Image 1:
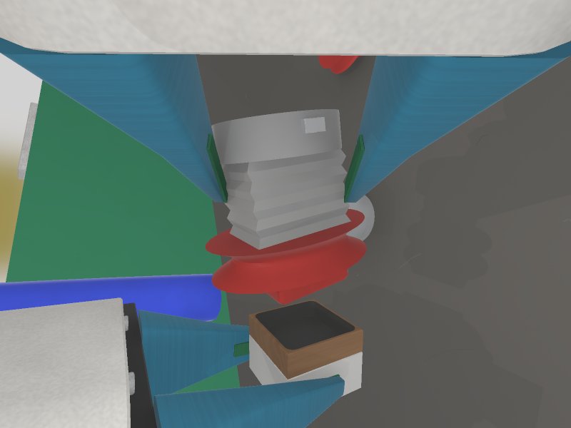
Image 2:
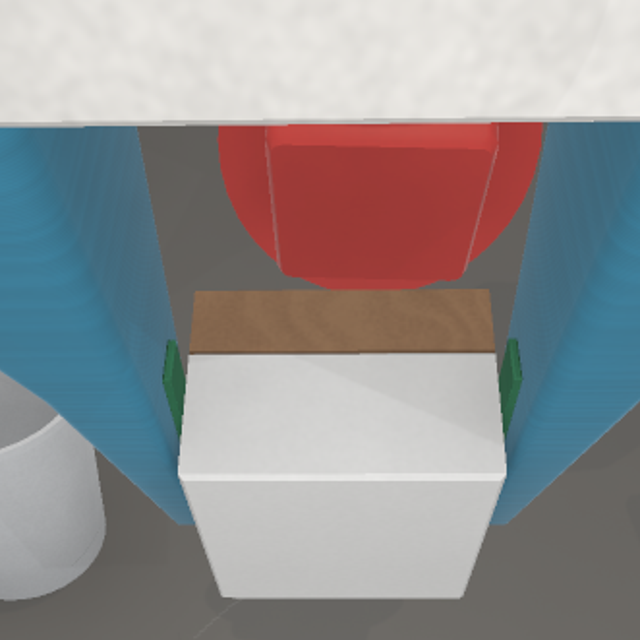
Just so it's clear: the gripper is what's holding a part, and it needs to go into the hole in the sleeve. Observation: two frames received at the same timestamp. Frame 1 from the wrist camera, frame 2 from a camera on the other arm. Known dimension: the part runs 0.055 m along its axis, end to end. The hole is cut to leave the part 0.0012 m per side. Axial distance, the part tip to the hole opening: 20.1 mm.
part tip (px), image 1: (295, 278)
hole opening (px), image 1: (303, 321)
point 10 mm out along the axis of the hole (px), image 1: (303, 296)
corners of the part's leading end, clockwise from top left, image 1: (248, 278), (305, 258), (347, 278), (282, 305)
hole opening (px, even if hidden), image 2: (341, 376)
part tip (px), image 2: (375, 220)
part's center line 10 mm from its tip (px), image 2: (377, 156)
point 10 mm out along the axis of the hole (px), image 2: (341, 314)
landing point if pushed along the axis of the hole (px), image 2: (378, 344)
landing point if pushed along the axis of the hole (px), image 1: (295, 330)
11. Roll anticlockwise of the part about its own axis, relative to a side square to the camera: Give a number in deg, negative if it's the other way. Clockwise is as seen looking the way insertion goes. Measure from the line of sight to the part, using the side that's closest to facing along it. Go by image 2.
2
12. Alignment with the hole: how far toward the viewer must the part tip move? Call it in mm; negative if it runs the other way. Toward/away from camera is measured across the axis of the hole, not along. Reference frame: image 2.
-6.3
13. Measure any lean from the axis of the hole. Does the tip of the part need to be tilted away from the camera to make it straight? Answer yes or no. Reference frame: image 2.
no
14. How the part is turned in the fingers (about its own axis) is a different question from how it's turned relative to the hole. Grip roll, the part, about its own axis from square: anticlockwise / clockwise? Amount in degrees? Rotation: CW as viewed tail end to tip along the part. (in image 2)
anticlockwise, 31°
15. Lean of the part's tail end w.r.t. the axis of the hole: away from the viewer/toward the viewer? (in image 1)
toward
